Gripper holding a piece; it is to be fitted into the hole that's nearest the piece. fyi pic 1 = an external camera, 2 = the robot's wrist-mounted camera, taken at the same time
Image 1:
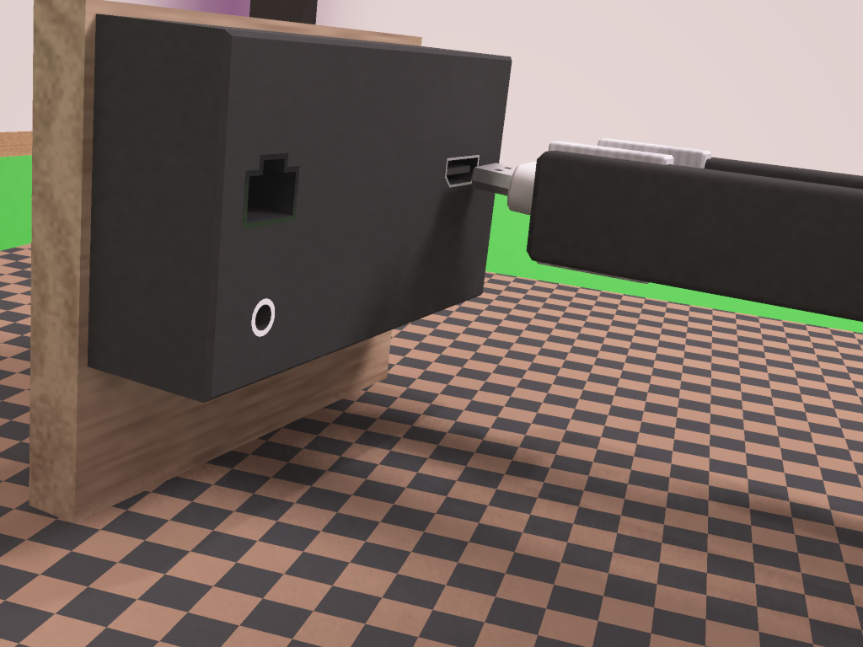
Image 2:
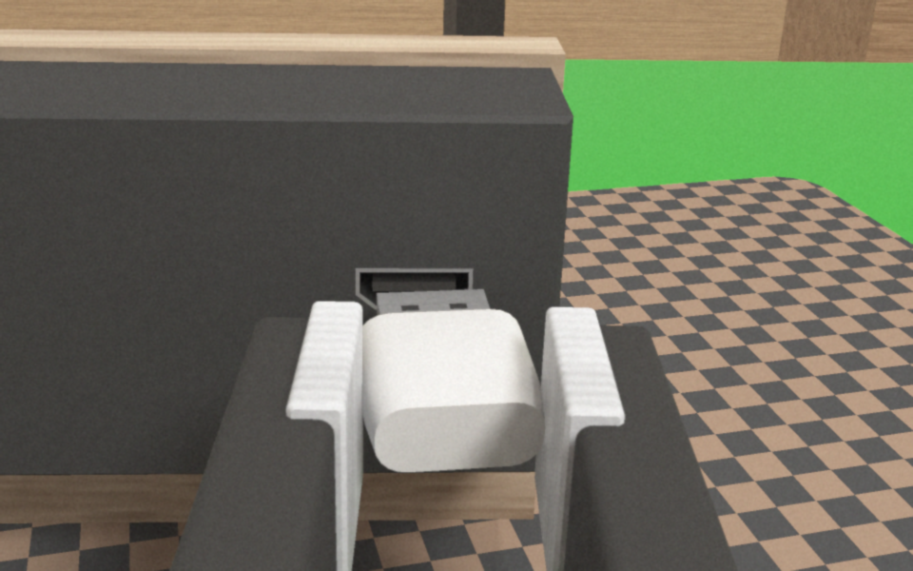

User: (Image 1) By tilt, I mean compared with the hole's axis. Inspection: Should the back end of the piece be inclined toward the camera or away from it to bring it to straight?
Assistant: The back end should be inclined 5.9° toward the camera.
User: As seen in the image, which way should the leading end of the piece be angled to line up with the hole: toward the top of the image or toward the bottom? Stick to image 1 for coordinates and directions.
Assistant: bottom
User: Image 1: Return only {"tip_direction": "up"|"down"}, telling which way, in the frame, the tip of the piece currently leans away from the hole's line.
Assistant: {"tip_direction": "up"}
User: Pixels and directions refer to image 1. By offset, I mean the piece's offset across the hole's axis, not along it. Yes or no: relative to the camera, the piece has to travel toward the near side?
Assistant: Yes
